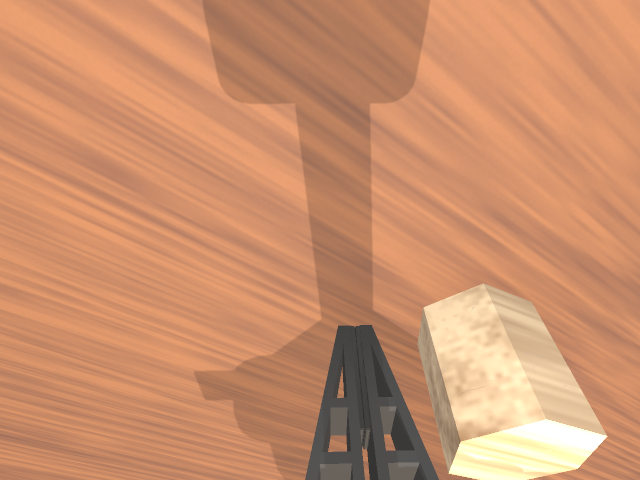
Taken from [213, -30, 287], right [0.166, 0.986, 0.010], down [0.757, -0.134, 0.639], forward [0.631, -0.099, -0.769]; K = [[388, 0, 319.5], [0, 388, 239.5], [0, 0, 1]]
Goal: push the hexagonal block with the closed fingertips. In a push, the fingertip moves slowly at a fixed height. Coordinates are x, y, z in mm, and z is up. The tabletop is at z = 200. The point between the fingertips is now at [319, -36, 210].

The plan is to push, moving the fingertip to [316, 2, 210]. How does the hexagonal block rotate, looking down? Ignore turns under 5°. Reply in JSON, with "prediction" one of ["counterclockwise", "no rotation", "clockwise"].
{"prediction": "clockwise"}

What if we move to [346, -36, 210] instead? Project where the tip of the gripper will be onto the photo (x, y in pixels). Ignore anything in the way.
[362, 381]
